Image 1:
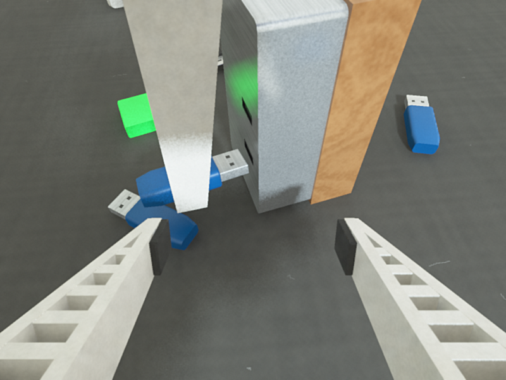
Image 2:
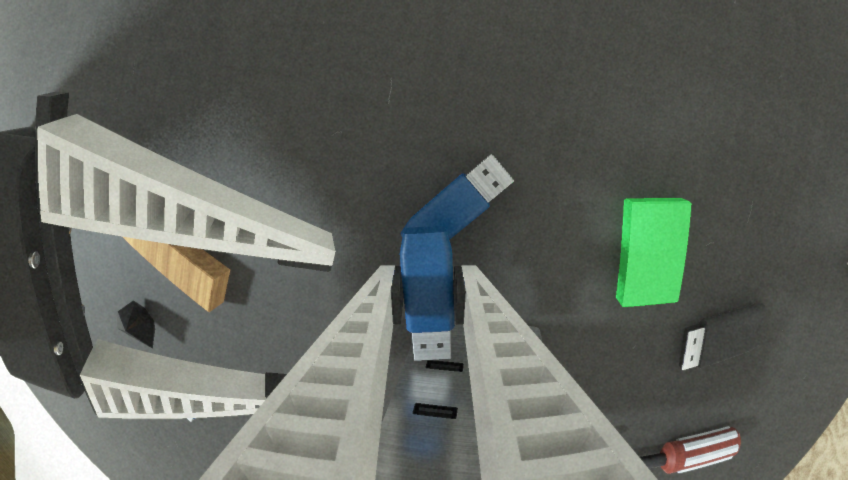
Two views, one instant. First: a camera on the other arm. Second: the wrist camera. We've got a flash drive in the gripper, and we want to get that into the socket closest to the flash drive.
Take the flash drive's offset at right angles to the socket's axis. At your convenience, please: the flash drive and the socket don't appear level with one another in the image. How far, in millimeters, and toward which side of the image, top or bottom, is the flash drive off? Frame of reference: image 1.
Toward the bottom, 3.0 mm

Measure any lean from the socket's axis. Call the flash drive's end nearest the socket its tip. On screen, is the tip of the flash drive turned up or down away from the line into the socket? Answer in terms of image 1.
up

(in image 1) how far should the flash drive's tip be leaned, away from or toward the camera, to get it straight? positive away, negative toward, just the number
-3°

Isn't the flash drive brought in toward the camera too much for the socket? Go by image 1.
Yes

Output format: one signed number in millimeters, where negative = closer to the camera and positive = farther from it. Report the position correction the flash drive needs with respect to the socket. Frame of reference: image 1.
2.8

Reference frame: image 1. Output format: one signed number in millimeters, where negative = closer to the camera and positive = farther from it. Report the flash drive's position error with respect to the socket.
-2.8
